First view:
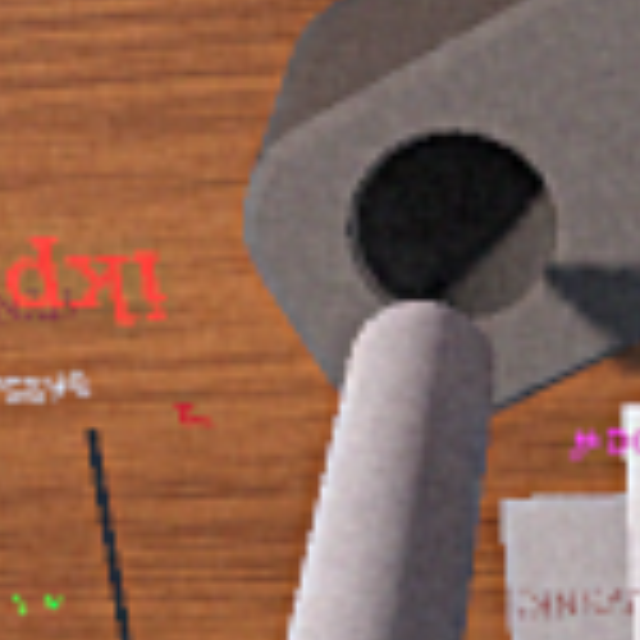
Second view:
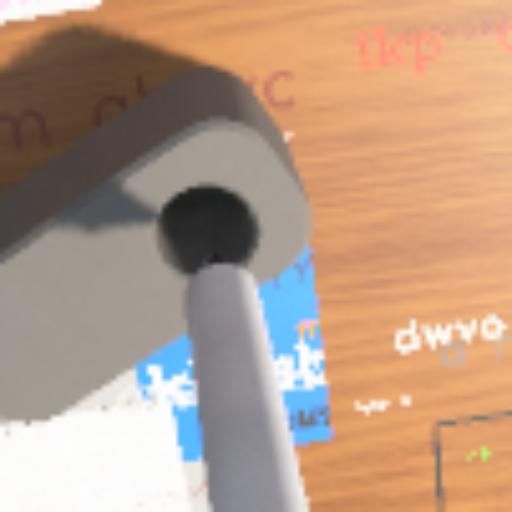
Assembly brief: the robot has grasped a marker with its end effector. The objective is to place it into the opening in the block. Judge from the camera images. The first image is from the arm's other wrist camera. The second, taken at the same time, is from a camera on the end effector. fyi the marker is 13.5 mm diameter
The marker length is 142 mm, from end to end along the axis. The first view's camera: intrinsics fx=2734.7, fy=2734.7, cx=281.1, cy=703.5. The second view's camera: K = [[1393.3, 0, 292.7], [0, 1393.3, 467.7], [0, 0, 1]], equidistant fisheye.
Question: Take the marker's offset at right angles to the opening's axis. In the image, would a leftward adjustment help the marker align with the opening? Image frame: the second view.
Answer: Yes
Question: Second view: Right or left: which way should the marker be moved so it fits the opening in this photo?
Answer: left
